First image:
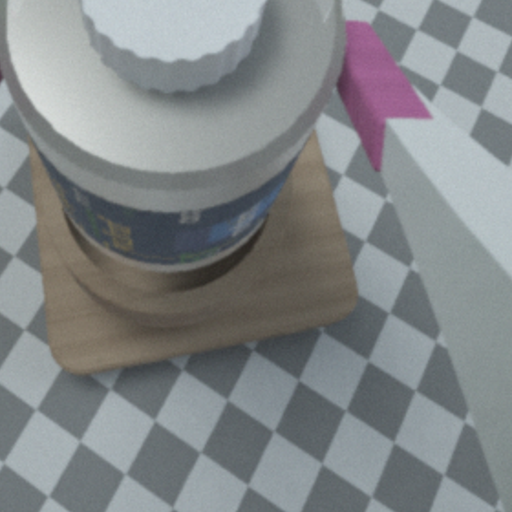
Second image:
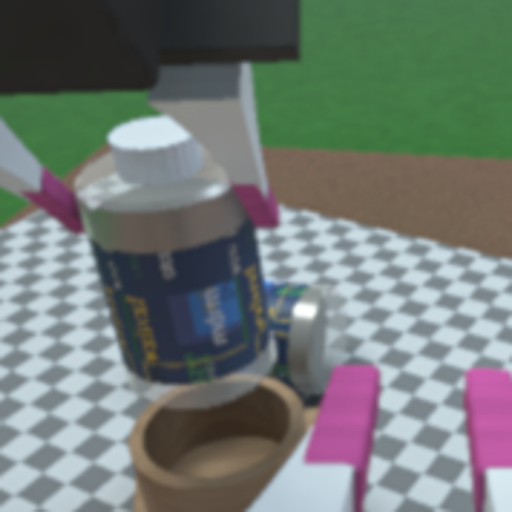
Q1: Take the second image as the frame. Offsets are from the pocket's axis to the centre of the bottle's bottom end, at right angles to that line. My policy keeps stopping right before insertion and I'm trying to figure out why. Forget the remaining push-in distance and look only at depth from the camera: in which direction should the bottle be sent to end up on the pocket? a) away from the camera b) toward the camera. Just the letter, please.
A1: a

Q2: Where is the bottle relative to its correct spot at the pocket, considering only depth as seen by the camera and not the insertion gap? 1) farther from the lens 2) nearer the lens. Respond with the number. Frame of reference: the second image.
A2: 2
